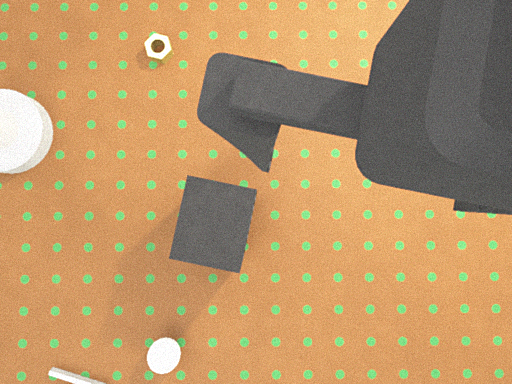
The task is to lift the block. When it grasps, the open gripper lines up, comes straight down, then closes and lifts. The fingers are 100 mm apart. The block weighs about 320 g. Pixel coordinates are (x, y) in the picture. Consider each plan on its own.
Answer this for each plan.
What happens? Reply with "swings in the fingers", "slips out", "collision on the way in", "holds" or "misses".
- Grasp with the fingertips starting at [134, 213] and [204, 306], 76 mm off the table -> slips out
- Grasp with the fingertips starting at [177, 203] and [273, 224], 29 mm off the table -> holds
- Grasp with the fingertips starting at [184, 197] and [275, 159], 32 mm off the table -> slips out
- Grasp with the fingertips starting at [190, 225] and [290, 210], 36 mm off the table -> collision on the way in
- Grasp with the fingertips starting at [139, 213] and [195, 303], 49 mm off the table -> misses
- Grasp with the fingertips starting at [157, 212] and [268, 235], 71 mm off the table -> holds
